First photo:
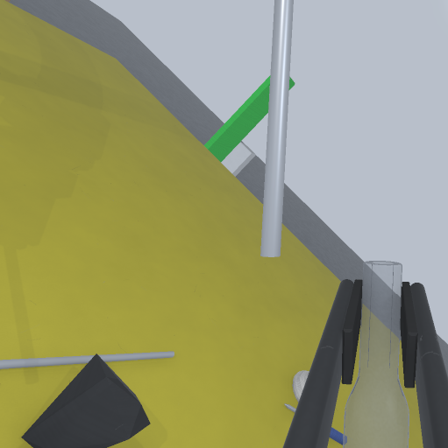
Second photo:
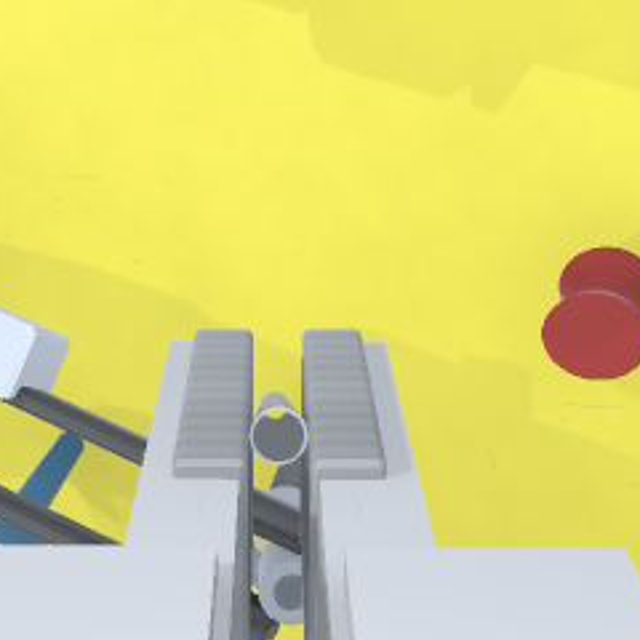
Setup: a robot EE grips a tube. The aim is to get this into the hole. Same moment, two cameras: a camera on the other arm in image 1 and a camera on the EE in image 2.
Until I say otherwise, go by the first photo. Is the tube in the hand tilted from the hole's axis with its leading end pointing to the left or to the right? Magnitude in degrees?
0°
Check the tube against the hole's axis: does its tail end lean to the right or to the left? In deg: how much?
0°
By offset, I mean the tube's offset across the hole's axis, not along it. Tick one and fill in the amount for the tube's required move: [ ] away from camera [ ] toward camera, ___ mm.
Away from camera, 11.1 mm
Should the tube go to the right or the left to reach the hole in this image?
The right
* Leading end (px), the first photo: (270, 256)
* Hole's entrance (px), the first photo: (382, 262)
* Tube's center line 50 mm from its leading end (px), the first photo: (280, 59)
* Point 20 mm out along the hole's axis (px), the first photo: (385, 195)
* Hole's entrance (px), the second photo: (291, 592)
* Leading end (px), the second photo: (274, 406)
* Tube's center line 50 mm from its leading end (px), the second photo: (275, 414)
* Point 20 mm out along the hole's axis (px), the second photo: (293, 614)
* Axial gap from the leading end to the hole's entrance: 2.3 mm
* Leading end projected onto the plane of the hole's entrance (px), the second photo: (274, 405)
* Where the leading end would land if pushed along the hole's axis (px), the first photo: (269, 265)
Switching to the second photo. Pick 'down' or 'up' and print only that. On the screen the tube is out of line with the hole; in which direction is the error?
up
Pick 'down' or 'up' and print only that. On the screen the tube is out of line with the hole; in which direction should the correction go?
down
